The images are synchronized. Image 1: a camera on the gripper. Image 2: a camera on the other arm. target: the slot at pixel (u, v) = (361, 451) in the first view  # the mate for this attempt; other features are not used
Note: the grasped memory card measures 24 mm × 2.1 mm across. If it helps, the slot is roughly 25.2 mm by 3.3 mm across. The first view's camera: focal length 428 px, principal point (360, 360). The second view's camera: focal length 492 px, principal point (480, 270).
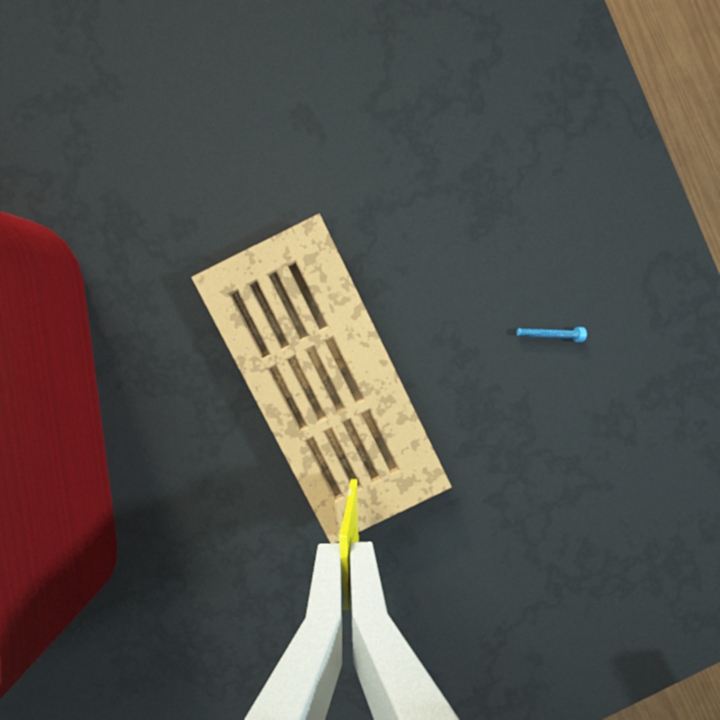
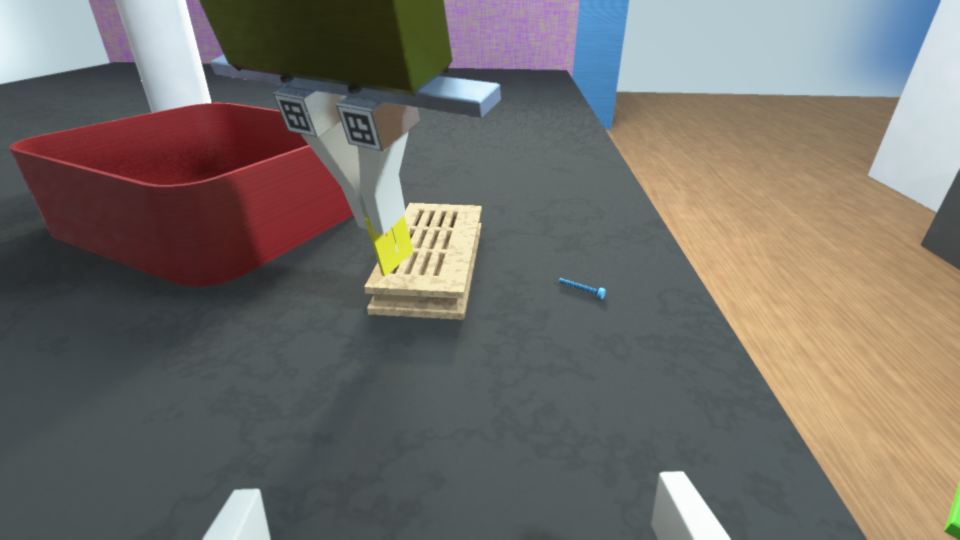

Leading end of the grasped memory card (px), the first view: (354, 510)
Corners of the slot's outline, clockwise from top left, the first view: (342, 423), (350, 419), (380, 479), (372, 483)
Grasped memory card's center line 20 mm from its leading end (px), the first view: (348, 546)
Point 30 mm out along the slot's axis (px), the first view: (364, 482)
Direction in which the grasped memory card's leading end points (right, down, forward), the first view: [0.08, -0.22, 0.97]
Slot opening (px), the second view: (425, 262)
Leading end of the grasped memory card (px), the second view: (398, 263)
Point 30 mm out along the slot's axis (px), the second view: (422, 211)
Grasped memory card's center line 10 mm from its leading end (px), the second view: (393, 246)
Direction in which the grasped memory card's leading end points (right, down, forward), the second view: [0.15, 0.83, 0.54]
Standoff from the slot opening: 8 mm
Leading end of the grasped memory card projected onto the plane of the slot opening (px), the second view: (399, 276)
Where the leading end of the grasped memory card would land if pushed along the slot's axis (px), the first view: (354, 500)

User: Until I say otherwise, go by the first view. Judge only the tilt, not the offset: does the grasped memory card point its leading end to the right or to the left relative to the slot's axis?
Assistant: Right

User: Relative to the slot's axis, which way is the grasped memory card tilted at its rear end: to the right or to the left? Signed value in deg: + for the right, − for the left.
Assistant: -7

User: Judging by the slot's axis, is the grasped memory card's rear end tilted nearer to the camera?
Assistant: No

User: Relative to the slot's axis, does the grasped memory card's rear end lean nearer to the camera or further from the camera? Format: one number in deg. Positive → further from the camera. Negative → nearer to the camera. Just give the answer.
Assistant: 7

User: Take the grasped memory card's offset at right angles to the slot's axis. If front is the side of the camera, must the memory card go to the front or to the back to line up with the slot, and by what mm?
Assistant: To the front, 19 mm.

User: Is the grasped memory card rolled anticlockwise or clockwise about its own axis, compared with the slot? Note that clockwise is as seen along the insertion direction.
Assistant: Clockwise

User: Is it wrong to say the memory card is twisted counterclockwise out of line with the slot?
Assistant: Yes
